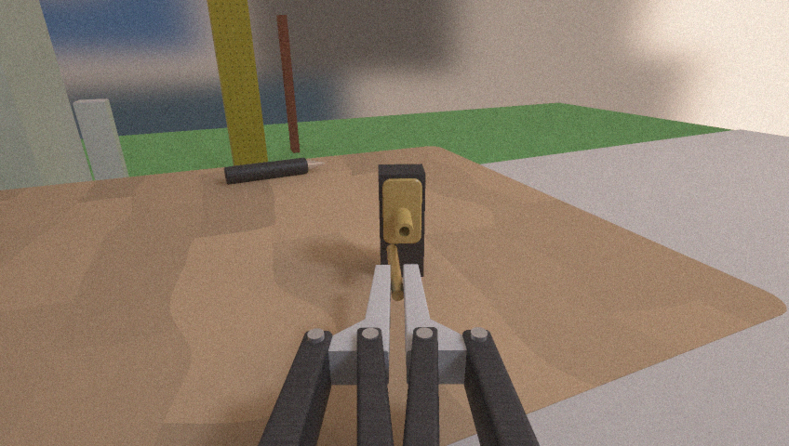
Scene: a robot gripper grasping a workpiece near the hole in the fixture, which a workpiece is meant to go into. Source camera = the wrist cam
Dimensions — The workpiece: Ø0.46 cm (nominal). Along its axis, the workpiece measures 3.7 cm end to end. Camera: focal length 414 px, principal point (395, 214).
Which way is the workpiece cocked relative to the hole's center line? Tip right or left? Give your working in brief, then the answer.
Tip at (391, 249)
30 mm back along its center line: (396, 285)
If it were straight, that would be at (394, 285)
The difference has a component of 2.6 px right
At about 2.65 px/mm, that's 2.6 / 2.65 = 1.0 mm
Its back end leans asin(1.0 / 30) = 2° that way, so its tip points left
=> left
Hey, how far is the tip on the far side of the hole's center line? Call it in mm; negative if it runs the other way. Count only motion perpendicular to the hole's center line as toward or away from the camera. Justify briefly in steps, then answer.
Tip at (391, 249), hole at (404, 231)
Gap along the axis ≈ 6.2 mm
Pushed straight in, it lands at (391, 242)
Its miss has a component of 10.0 px away from the camera
Scale that way ≈ 1.98 px/mm
Offset = 10.0 / 1.98 = 5.1 mm
=> 5.1
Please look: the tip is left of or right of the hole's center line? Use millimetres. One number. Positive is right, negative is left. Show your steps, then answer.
Tip at (391, 249), hole at (404, 231)
Gap along the axis ≈ 6.2 mm
Pushed straight in, it lands at (391, 242)
Its miss has a component of 14.1 px left
Scale that way ≈ 2.19 px/mm
Offset = 14.1 / 2.19 = 6.4 mm
=> -6.4
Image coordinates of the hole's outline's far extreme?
(405, 236)
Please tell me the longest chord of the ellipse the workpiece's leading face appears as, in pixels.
10
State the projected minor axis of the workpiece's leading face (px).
9
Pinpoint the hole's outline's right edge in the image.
(410, 231)
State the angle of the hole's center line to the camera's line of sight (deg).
25
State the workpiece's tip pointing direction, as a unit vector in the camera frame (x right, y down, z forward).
[-0.07, -0.38, 0.92]
